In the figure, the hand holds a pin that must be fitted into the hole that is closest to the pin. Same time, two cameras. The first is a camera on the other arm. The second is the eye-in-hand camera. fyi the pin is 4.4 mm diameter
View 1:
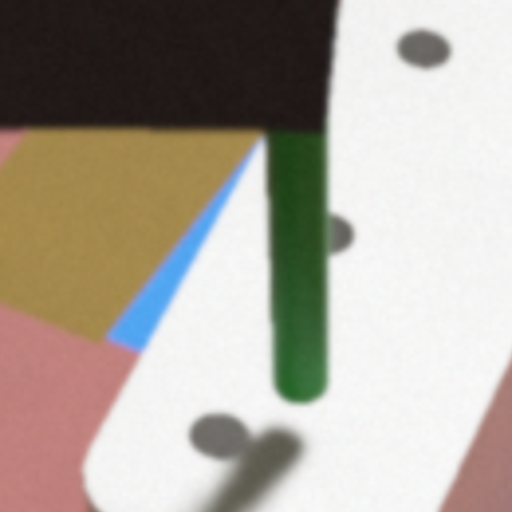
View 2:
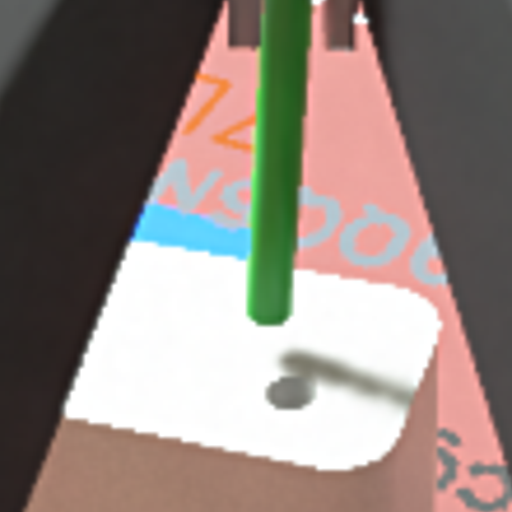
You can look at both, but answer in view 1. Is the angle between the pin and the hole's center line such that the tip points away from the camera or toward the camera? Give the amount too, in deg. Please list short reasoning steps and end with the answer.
Tip at (300, 385)
20 mm back along its center line: (297, 199)
If it were straight, that would be at (317, 186)
The difference has a component of 13.8 px toward the camera
At about 11.04 px/mm, that's 13.8 / 11.04 = 1.3 mm
Its back end leans asin(1.3 / 20) = 4° that way, so its tip points away from the camera
So: 4° away

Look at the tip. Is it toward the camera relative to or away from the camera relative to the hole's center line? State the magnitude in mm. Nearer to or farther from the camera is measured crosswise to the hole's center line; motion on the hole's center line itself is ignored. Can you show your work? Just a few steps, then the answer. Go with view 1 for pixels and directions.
View 1: tip at (300, 385), hole at (219, 435)
View 2: tip at (268, 315), hole at (290, 393)
Let g be the gap along the axis, d the offset away from view 1's camera, and s the offset to the right in view 1
s ≈ 5.7 mm
In view 1 it looks 3.9 mm out along the axis: 0.64 g + 0.77 d - 0.02 s = 3.9
In view 2 it looks -1.9 mm across the axis (right is positive): -1.0 d - 0.01 s = -1.9
Solving: g = 4.1 mm, d = 1.8 mm
So: 1.8 mm away

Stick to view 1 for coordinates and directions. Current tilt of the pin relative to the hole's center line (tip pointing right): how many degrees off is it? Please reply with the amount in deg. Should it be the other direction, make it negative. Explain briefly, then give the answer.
Tip at (300, 385)
20 mm back along its center line: (297, 199)
If it were straight, that would be at (317, 186)
The difference has a component of 18.6 px left
At about 14.91 px/mm, that's 18.6 / 14.91 = 1.2 mm
Its back end leans asin(1.2 / 20) = 3° that way, so its tip points right
So: +3
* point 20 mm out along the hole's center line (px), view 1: (228, 243)
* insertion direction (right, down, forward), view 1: [-0.06, 0.49, 0.87]
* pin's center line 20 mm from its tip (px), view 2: (279, 131)
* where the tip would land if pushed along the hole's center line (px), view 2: (269, 352)
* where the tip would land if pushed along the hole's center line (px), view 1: (297, 421)

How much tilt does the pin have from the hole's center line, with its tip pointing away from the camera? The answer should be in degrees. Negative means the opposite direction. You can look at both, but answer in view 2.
+4

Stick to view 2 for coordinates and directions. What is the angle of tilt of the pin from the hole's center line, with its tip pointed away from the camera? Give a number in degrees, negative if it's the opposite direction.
+4
